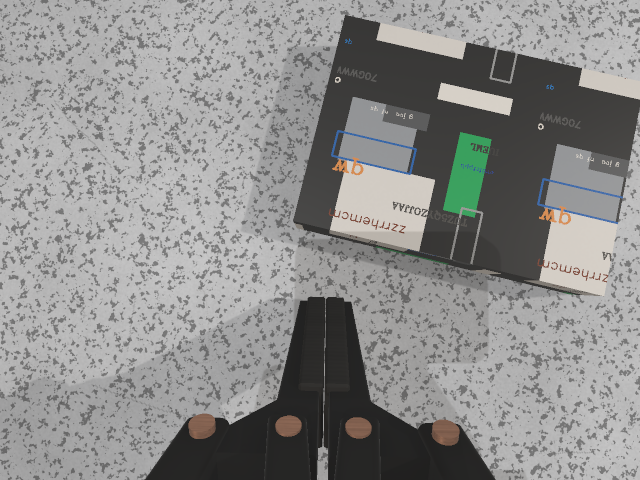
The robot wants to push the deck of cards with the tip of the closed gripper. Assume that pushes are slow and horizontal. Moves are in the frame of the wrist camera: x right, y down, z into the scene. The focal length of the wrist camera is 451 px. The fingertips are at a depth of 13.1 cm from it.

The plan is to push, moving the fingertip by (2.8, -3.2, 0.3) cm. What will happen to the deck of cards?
It slides along with almost no turn.

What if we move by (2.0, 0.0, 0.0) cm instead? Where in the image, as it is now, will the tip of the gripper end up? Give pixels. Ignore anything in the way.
(392, 322)
